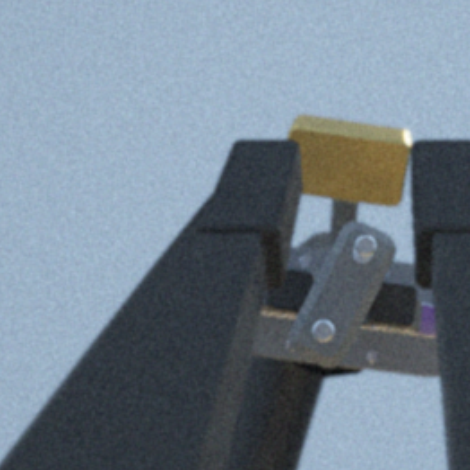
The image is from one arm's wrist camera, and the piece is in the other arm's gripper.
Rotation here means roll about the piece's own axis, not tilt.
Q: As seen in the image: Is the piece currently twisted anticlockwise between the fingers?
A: No
